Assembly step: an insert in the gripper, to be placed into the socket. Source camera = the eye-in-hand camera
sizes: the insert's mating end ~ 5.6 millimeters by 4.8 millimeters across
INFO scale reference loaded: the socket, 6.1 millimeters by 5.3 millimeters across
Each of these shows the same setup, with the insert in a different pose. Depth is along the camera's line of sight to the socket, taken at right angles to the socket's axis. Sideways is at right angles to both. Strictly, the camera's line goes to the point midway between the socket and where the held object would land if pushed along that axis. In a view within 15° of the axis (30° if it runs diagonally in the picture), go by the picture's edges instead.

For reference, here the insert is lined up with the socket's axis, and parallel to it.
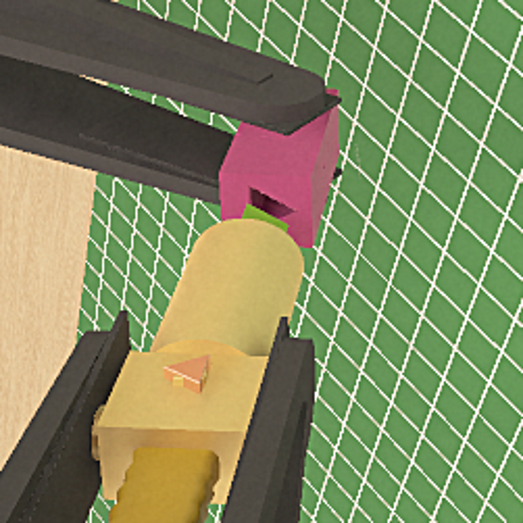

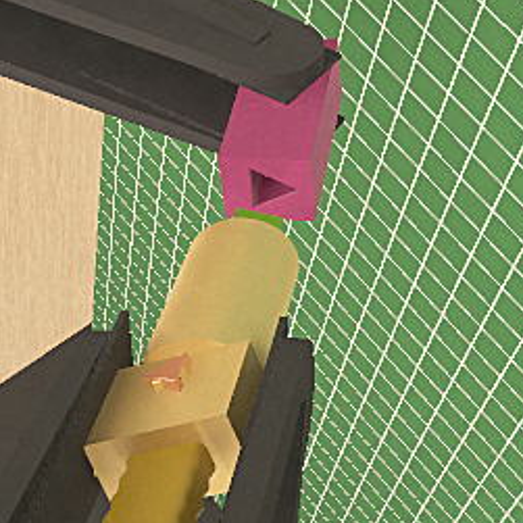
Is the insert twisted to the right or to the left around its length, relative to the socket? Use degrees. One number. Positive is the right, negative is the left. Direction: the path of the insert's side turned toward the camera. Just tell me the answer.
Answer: -18
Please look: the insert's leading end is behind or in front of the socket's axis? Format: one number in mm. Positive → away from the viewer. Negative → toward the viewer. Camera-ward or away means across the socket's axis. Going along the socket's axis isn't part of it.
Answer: 1.7
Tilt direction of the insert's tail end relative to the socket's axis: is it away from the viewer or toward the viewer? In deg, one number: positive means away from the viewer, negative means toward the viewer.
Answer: -13
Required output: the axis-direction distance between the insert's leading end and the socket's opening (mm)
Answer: 4.1

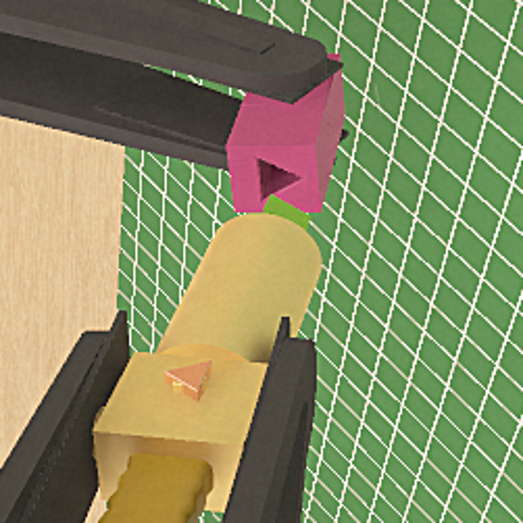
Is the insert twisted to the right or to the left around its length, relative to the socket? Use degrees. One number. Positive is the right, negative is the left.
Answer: 3
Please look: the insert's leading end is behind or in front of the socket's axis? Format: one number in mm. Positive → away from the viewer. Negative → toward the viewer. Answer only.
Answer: -2.2
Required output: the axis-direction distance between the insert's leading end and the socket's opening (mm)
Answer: 9.4

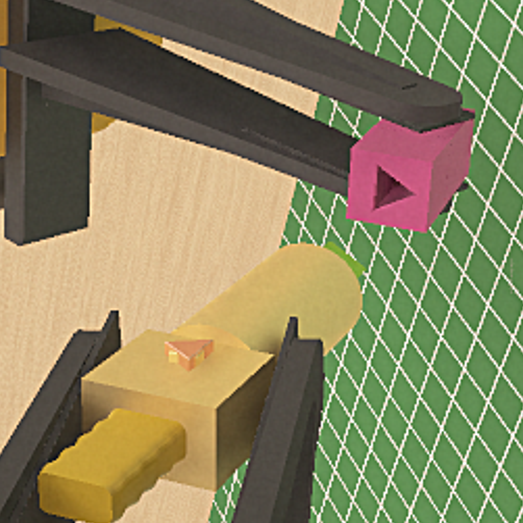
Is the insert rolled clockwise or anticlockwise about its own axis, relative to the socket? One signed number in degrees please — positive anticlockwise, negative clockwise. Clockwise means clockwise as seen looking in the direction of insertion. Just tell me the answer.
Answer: 3
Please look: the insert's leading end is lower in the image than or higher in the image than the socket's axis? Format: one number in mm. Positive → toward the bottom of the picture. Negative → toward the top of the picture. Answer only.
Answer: 2.4
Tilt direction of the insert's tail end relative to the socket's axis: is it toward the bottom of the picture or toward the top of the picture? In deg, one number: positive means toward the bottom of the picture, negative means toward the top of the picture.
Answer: -1
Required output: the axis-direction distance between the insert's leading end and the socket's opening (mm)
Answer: 19.2

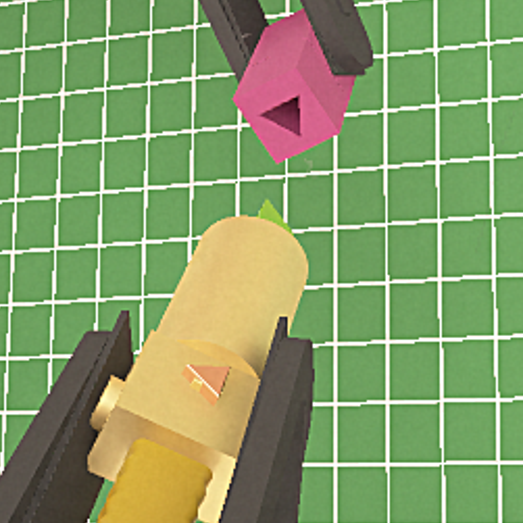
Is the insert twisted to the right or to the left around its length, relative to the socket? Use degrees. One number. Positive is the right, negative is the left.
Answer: -33
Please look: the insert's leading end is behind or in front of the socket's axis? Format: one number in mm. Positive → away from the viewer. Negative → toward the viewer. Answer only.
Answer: 1.3
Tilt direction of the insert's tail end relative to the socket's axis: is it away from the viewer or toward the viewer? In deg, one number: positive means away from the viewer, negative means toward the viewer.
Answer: 2
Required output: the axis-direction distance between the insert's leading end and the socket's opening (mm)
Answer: 23.1

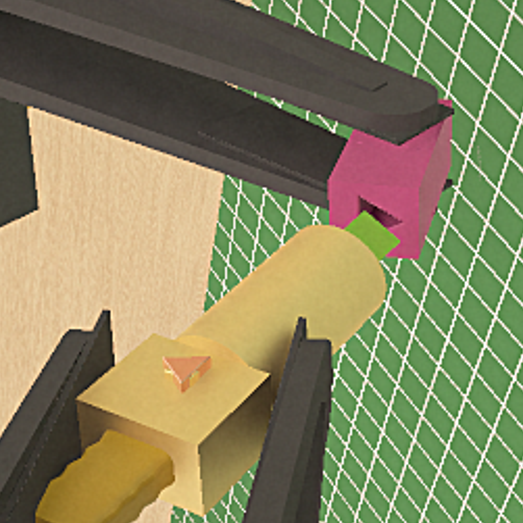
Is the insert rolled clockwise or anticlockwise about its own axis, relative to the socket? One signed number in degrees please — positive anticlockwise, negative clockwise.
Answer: 0
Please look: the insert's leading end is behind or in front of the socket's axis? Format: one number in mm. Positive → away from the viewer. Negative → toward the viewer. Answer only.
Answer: -1.6
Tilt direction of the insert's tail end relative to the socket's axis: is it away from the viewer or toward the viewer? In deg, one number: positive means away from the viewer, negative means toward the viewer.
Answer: 8
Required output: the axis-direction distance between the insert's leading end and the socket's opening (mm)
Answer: 4.6

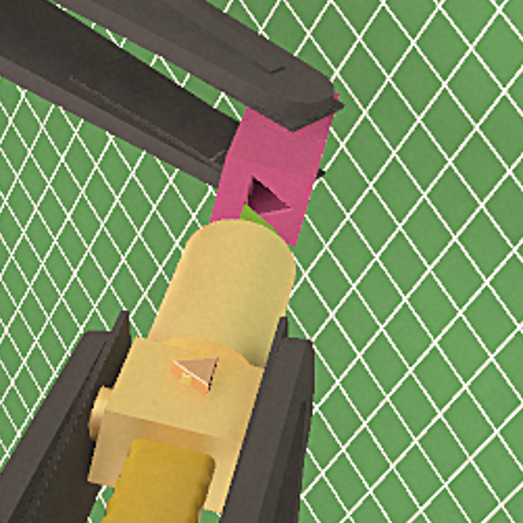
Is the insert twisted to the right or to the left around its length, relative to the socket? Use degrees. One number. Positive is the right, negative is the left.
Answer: 0
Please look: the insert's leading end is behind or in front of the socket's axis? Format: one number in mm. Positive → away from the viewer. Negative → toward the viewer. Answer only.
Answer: 0.1
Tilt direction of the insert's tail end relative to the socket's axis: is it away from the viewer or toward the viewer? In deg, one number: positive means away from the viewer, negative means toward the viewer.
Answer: -1
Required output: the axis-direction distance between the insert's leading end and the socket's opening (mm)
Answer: 5.6

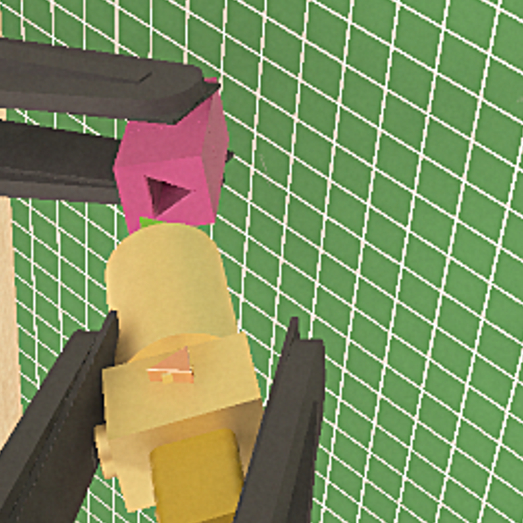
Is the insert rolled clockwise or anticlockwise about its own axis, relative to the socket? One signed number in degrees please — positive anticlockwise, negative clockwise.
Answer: 1
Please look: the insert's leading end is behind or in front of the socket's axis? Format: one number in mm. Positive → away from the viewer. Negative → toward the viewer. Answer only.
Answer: -2.8
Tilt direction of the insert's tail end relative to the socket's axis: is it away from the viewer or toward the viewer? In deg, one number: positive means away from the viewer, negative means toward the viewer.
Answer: -4
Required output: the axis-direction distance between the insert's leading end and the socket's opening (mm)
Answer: 13.6
